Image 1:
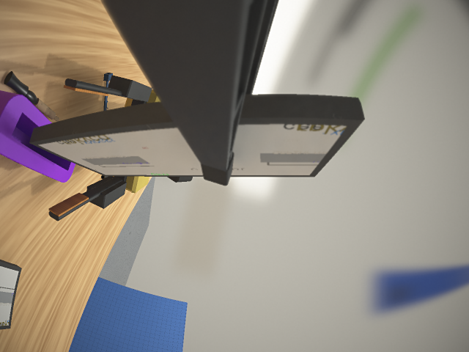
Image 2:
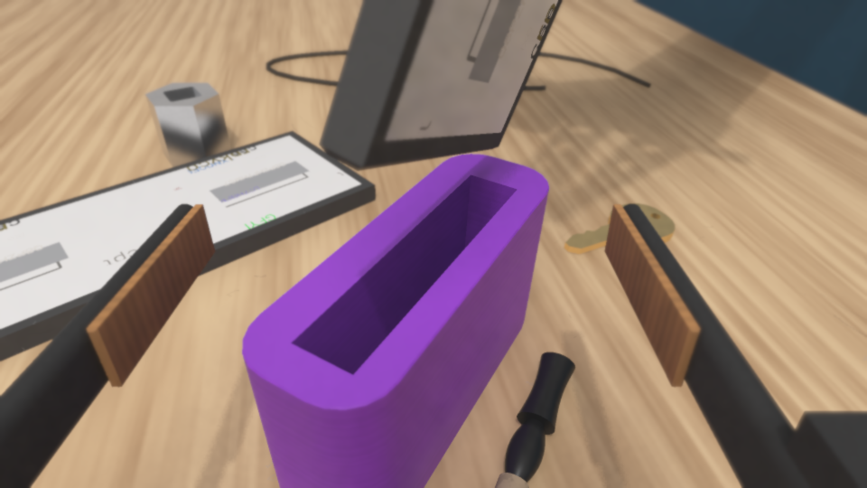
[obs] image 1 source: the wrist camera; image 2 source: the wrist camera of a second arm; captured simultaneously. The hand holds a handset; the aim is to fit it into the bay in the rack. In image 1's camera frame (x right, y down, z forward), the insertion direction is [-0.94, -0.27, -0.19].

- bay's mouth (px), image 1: [48, 147]
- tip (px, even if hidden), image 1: [72, 156]
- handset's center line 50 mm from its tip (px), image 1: [138, 152]
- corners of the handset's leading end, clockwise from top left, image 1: [33, 131], [104, 166], [103, 174], [30, 141]
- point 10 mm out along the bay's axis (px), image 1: [58, 151]
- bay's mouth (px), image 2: [425, 251]
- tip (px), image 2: [431, 151]
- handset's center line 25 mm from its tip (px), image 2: [481, 21]
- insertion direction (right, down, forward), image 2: [-0.04, 0.79, 0.61]
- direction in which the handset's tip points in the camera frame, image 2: [-0.37, 0.86, 0.36]
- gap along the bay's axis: 23.1 mm
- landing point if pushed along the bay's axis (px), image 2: [428, 245]
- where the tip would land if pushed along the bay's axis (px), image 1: [46, 147]

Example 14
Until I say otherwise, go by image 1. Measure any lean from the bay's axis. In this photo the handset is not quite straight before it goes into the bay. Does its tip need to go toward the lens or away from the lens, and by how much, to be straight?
Toward the lens, 20°

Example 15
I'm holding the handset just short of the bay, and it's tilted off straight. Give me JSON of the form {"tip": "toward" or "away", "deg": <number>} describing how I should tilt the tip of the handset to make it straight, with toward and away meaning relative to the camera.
{"tip": "toward", "deg": 20}

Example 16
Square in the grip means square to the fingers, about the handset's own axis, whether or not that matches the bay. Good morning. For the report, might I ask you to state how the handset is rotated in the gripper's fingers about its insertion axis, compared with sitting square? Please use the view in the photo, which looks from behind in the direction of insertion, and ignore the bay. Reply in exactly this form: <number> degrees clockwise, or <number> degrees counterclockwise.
11 degrees counterclockwise

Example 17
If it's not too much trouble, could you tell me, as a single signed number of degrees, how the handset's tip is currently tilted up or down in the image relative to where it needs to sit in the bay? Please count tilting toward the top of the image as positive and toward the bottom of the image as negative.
-13°

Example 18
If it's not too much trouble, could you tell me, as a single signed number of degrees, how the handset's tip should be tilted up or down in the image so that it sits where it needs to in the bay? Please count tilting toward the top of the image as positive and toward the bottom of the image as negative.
+13°

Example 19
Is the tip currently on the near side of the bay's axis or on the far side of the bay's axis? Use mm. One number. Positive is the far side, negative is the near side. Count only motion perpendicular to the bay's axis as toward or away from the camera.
-2.1

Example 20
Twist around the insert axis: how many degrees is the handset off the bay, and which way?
2°, counterclockwise

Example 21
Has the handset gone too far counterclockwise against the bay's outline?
Yes
